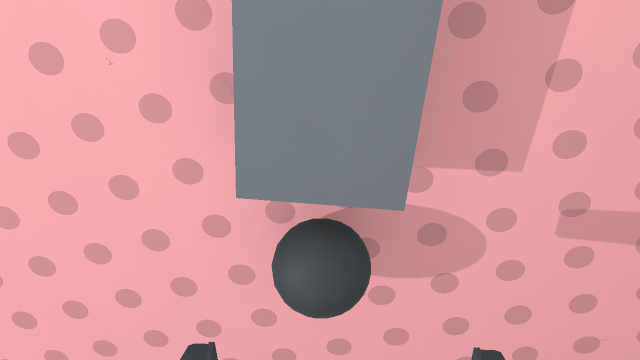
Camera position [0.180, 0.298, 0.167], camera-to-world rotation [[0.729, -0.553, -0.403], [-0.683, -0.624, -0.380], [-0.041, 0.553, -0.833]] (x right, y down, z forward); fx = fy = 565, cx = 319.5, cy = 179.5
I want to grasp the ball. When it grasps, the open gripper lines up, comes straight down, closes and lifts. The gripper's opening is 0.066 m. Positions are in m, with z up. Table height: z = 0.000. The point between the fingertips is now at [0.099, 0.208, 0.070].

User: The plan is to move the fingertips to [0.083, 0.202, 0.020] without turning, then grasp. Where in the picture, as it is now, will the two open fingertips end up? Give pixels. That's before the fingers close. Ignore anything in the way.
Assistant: [227, 271] and [416, 274]

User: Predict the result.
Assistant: It's held firmly, and lifts cleanly.

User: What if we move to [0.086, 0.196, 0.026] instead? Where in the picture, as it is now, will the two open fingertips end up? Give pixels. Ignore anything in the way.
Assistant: [245, 287] and [436, 290]
